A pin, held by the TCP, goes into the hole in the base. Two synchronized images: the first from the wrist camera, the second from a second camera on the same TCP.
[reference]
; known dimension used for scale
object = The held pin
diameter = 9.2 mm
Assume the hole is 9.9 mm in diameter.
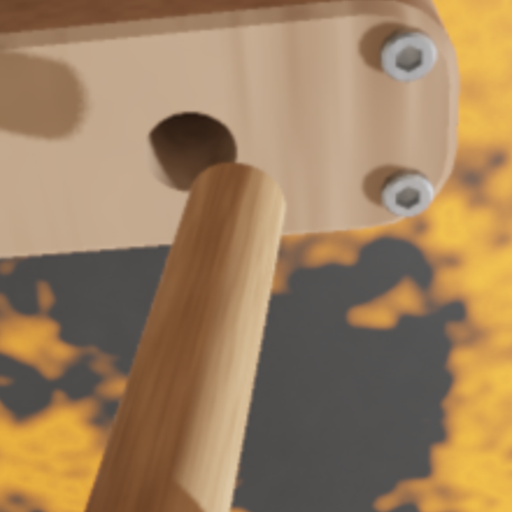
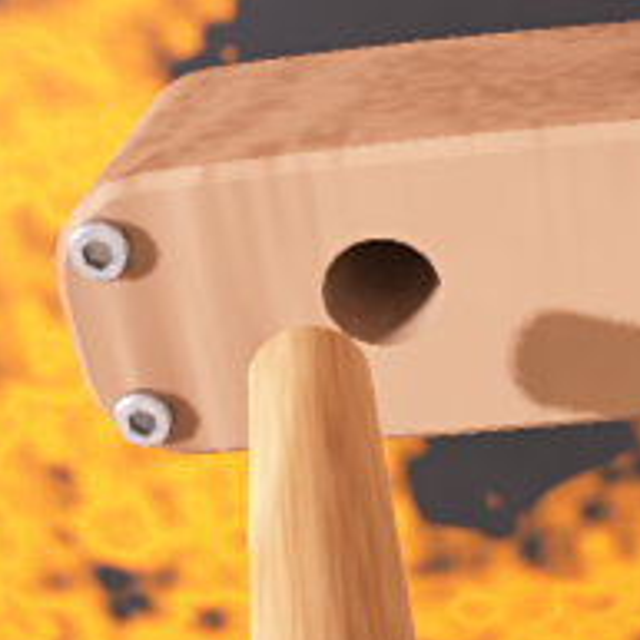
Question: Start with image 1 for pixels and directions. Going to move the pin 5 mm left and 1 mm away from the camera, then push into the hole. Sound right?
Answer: Not yet. Swing the pin's rear end 9 degrees right, pivoting on its leading end. Then make that move, and push it straight in.
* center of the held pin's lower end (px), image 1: (236, 203)
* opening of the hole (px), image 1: (190, 152)
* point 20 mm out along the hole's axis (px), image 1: (186, 268)
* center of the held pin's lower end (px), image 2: (310, 380)
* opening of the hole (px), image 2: (381, 293)
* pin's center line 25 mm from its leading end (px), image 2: (328, 591)
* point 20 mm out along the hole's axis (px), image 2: (360, 423)
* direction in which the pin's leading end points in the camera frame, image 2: [-0.14, -0.51, 0.85]
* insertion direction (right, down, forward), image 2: [0.02, -0.52, 0.85]
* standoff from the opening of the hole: 12 mm
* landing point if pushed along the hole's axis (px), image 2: (327, 308)
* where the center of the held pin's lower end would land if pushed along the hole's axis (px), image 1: (234, 141)
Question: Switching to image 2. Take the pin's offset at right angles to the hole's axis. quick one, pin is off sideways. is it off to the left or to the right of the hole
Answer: to the left
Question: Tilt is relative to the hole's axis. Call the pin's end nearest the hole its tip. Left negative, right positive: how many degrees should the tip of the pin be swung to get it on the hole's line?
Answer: 9°
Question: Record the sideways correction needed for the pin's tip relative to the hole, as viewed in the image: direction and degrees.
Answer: Right, 9°
